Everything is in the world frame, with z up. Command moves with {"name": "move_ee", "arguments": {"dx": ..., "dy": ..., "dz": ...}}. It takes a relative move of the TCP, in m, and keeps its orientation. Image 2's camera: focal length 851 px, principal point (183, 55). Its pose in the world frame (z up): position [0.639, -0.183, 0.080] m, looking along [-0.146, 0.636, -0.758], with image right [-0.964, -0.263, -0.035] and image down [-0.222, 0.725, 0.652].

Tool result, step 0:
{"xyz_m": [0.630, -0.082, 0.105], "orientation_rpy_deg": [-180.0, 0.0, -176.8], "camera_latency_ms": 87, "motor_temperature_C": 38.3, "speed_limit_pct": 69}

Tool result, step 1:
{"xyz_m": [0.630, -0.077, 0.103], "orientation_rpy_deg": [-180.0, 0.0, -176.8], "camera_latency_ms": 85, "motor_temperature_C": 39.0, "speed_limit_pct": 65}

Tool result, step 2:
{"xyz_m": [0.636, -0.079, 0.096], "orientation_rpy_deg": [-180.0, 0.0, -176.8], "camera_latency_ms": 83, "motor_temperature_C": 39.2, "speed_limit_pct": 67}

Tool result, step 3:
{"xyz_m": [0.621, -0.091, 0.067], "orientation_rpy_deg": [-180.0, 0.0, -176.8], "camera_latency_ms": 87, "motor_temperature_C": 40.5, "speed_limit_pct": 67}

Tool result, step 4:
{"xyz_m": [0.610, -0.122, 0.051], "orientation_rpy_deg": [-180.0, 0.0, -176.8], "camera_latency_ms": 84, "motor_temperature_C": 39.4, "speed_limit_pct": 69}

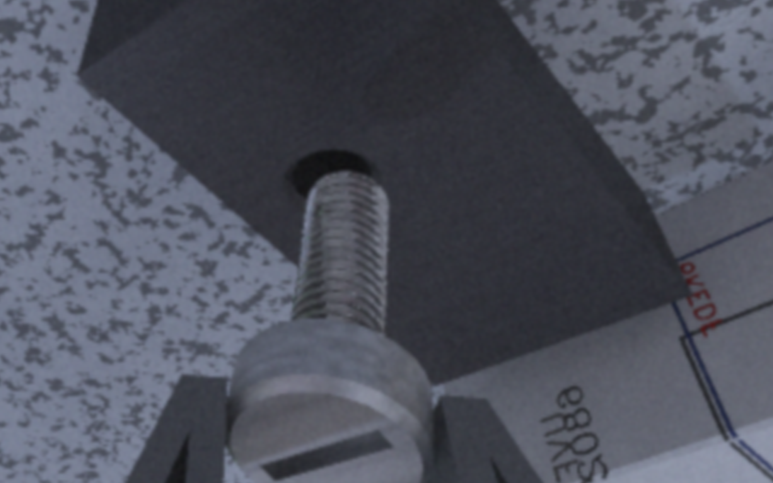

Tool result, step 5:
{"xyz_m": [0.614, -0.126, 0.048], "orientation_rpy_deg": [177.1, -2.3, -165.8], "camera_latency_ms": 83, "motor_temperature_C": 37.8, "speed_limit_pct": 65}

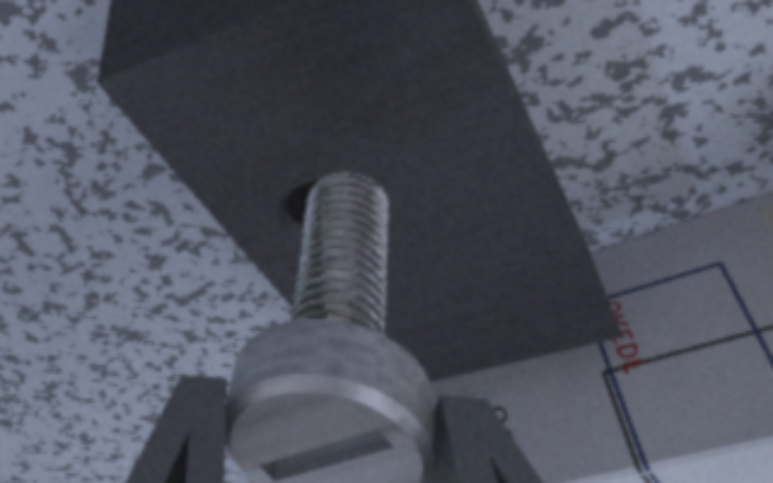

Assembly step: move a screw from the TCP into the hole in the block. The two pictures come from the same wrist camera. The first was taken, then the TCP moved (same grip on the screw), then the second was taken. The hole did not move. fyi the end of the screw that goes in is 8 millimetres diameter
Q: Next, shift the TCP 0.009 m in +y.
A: {"name": "move_ee", "arguments": {"dx": 0.000, "dy": 0.009, "dz": 0.000}}
